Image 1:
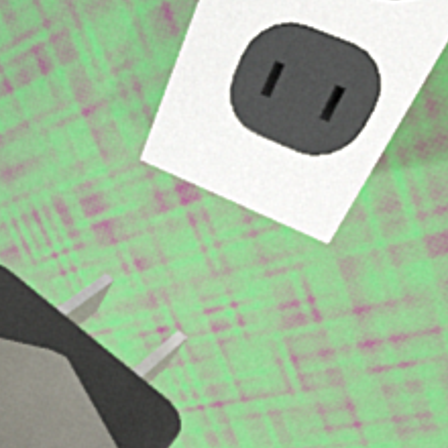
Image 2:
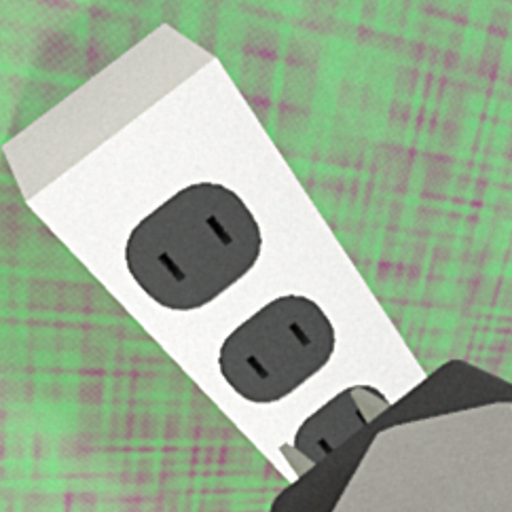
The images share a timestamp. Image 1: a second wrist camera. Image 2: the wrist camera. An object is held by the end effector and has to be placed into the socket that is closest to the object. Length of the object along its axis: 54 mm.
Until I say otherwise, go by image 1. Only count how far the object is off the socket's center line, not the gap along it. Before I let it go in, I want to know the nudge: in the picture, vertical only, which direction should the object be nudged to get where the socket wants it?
Up
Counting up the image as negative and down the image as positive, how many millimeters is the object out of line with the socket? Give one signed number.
+6 mm
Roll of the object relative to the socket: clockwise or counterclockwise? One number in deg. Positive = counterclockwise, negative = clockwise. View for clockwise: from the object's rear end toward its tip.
-7
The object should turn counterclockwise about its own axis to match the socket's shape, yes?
Yes
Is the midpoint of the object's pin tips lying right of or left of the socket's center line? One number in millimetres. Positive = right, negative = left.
0
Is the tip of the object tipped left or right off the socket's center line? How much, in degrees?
Right, 10°
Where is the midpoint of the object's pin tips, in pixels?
(137, 319)
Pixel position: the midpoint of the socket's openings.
(302, 91)
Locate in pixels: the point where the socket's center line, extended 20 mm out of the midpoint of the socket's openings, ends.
(275, 123)
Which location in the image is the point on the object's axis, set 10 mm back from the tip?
(97, 351)
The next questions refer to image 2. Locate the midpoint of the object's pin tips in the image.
(327, 432)
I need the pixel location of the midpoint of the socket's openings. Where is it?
(195, 248)
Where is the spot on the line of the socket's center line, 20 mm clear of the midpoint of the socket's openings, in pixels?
(222, 283)
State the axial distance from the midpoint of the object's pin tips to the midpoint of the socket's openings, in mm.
88 mm
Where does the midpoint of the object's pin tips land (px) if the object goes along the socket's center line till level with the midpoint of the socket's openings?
(173, 231)
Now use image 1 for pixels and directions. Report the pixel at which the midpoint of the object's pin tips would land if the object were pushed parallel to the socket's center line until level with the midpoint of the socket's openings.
(294, 120)
